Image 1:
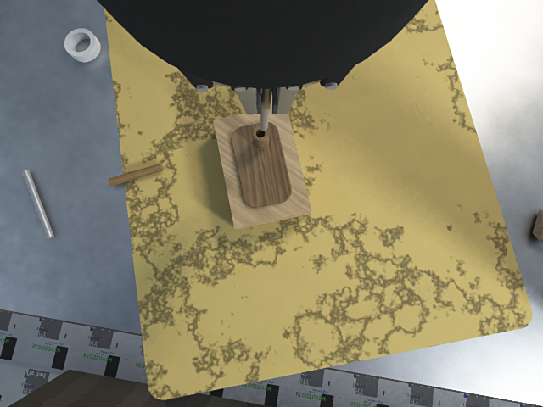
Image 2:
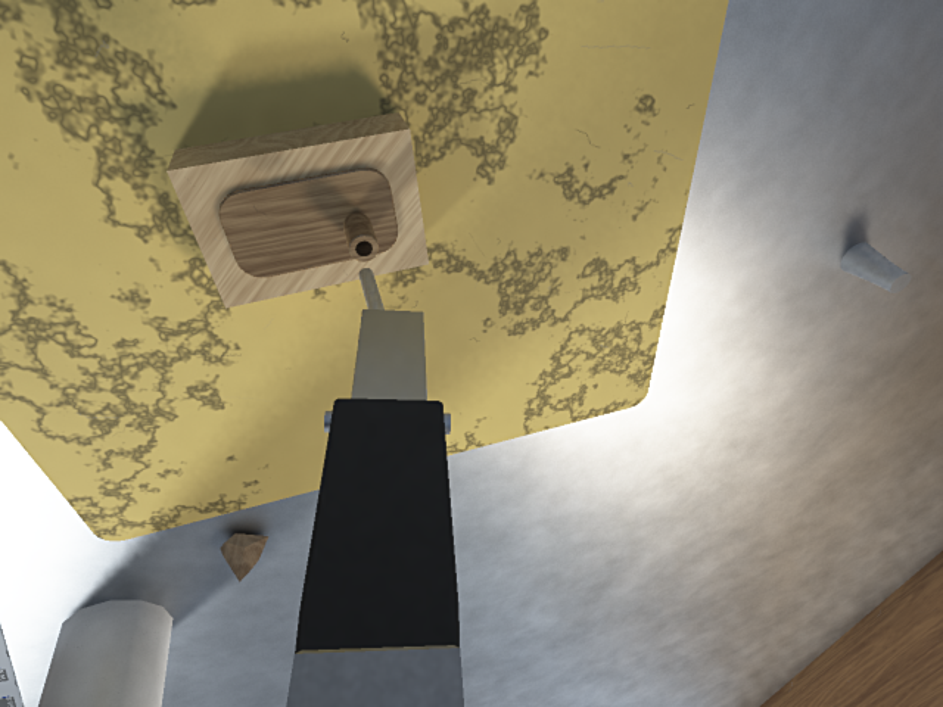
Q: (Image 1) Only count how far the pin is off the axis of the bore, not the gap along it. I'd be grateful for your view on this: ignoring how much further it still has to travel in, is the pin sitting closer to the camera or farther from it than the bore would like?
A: closer

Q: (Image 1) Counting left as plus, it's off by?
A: -2.6 mm

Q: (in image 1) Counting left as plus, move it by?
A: 2.6 mm

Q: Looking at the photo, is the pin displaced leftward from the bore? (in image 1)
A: No

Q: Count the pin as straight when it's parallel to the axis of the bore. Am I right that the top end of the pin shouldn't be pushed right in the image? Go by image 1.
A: Yes
